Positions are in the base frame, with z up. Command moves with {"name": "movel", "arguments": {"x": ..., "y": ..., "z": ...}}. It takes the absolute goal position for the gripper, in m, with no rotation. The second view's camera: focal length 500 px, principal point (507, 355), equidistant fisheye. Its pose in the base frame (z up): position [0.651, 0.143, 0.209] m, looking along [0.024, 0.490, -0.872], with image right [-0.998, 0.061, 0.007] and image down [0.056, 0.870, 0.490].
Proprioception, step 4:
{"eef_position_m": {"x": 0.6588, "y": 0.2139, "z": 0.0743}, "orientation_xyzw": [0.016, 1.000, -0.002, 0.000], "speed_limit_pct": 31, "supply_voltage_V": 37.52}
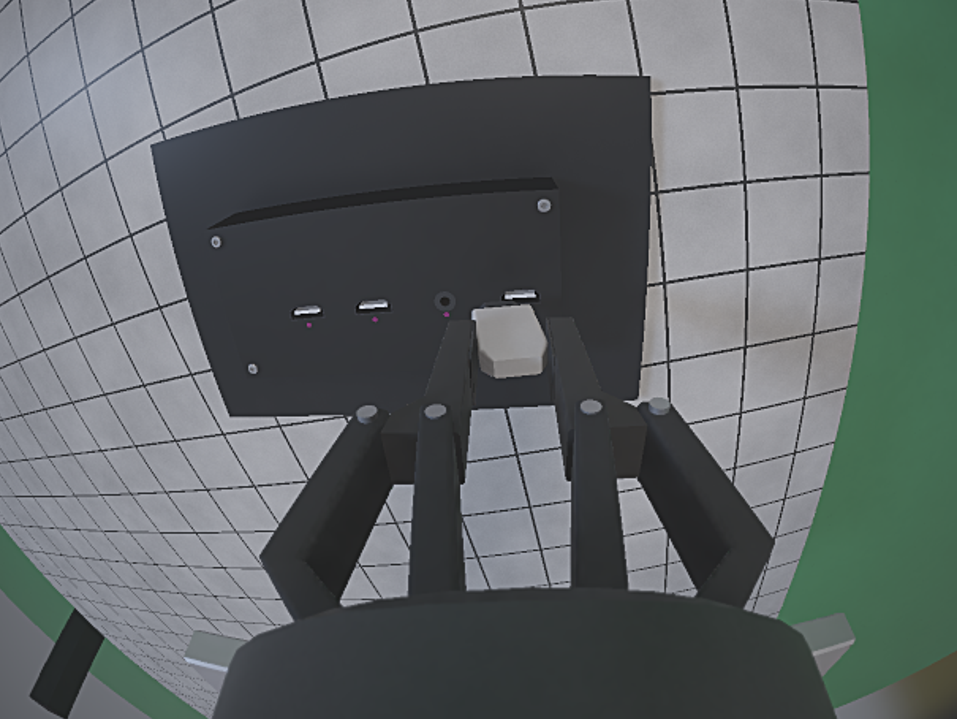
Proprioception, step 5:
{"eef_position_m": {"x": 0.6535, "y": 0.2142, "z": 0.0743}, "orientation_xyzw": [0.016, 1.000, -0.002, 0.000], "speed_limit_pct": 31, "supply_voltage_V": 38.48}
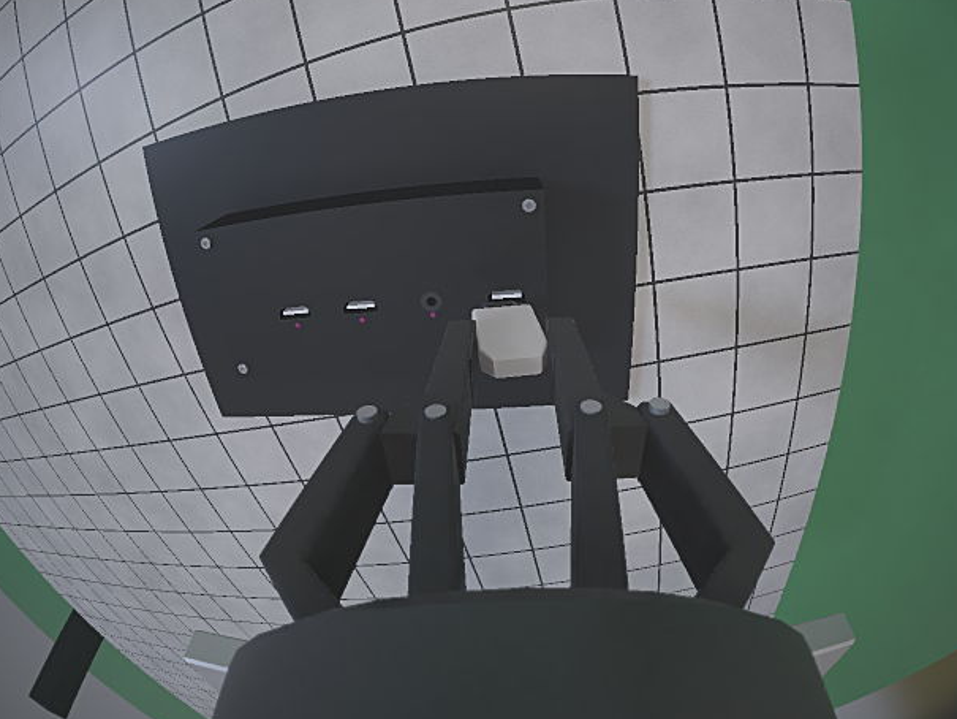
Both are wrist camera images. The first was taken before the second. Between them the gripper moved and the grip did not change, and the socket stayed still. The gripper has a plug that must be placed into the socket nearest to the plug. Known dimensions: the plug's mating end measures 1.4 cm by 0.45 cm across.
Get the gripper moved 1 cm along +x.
{"name": "movel", "arguments": {"x": 0.6635, "y": 0.2142, "z": 0.0743}}

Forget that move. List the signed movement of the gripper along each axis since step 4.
{"x": -0.0053, "y": 0.0003, "z": 0.0000}
